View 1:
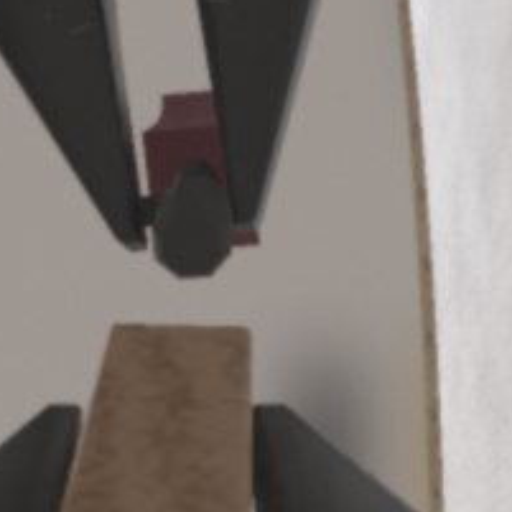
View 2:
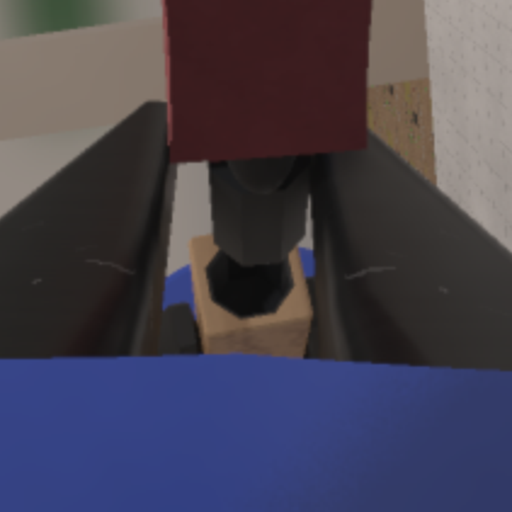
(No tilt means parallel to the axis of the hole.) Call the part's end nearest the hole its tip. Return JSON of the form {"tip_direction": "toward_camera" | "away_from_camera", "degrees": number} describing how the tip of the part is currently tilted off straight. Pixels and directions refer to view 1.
{"tip_direction": "toward_camera", "degrees": 5.4}
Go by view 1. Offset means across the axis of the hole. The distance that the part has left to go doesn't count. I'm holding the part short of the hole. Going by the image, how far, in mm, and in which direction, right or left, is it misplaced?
0.8 mm, left
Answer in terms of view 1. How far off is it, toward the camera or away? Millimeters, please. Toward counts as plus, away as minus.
+4.3 mm
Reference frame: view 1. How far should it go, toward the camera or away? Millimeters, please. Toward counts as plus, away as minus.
-4.3 mm
